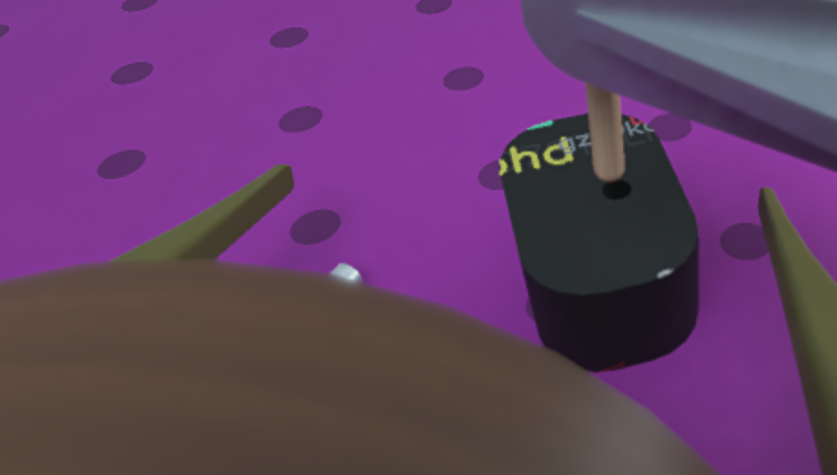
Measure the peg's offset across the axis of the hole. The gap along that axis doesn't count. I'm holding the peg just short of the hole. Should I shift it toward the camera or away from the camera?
I should shift it away from the camera.
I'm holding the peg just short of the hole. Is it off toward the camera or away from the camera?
It's off toward the camera.
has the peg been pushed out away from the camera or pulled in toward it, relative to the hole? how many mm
pulled in toward the camera, 17.8 mm
